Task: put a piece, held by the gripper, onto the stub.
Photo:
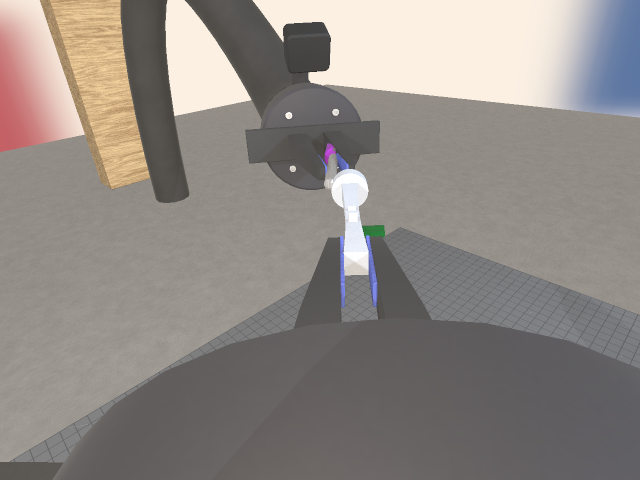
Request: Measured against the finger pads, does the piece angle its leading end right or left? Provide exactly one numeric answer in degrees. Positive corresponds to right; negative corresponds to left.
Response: 0
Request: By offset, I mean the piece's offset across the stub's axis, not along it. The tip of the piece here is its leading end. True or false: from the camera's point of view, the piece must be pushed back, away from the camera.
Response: True
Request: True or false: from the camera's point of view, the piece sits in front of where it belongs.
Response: True
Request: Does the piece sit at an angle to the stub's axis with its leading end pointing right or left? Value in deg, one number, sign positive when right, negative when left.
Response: -1
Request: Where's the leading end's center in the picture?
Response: (349, 186)
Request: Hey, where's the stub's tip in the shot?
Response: (329, 185)
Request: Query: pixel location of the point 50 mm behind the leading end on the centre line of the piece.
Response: (353, 227)
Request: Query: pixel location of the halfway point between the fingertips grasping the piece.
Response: (354, 245)
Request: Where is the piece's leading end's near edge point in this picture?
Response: (350, 168)
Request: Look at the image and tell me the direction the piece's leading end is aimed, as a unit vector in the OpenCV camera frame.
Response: [0.04, -0.42, 0.91]
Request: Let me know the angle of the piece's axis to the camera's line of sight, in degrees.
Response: 17 degrees
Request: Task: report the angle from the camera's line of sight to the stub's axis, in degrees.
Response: 17 degrees
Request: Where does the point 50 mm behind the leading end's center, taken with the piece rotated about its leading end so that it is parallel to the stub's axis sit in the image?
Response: (349, 227)
